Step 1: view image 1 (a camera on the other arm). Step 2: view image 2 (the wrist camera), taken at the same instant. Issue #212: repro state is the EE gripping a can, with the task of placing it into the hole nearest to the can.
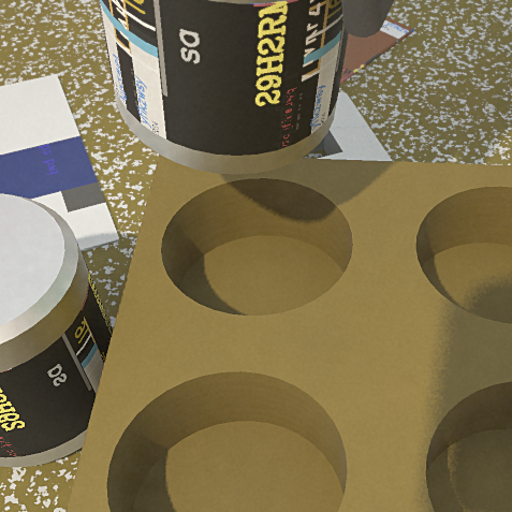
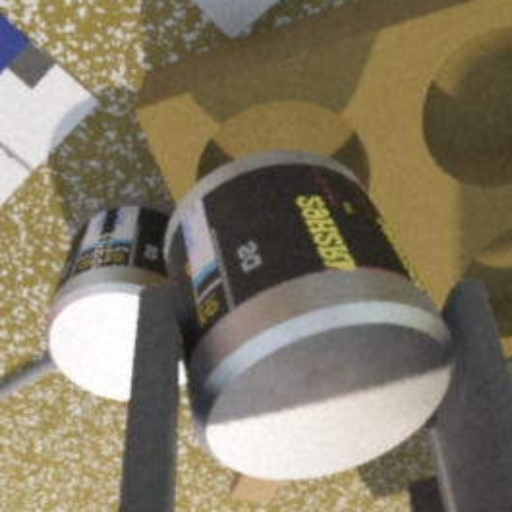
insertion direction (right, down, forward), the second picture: [0.00, -0.41, 0.91]
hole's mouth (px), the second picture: [284, 182]
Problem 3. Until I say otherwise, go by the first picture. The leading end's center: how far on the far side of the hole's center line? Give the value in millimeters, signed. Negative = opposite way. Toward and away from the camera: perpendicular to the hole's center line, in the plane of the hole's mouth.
8
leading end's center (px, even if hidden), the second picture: [268, 235]
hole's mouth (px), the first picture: [257, 241]
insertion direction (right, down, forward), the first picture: [-0.03, 0.56, 0.83]
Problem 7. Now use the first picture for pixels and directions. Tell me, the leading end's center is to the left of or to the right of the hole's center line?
left
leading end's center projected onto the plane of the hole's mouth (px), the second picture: [260, 162]
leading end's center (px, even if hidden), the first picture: [228, 99]
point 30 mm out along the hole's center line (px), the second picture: [296, 251]
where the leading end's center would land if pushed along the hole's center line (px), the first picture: [243, 219]
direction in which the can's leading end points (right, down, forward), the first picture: [-0.15, 0.44, 0.88]
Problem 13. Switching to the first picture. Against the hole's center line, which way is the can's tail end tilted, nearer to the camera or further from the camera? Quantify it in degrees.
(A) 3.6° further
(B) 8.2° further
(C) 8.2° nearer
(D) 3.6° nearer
C
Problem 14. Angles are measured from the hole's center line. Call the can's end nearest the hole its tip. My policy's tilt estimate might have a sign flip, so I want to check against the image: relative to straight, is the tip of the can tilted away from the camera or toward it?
The tip is tilted away from the camera.
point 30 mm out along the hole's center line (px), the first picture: [245, 131]
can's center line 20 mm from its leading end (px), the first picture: [228, 7]
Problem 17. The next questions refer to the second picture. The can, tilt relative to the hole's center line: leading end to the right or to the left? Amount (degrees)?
left, 8.4°
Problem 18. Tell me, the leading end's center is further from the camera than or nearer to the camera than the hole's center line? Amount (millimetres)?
nearer, 6 mm
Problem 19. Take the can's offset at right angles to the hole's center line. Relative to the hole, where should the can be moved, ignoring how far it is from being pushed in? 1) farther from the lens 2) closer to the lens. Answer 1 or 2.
1
